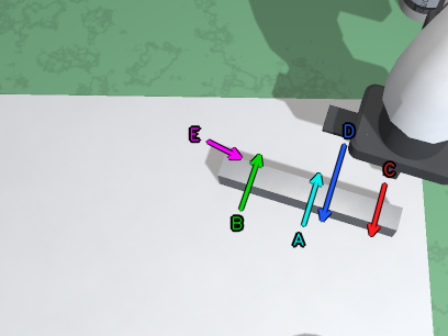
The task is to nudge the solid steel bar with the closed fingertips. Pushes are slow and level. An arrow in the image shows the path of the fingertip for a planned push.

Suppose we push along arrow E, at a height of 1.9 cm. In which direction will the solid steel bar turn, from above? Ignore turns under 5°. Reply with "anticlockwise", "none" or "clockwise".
none

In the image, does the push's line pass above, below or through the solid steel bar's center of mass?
Through it

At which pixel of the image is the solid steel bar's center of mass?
(308, 195)

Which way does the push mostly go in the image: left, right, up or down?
right
